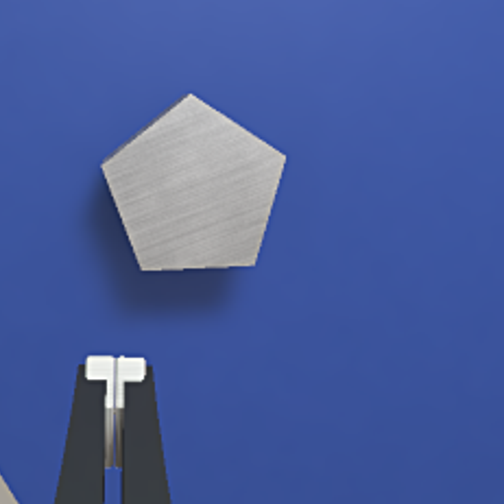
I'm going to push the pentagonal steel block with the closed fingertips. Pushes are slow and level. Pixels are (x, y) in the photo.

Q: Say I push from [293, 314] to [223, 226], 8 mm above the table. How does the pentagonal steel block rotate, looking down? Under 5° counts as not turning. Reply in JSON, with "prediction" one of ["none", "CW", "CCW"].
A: {"prediction": "none"}
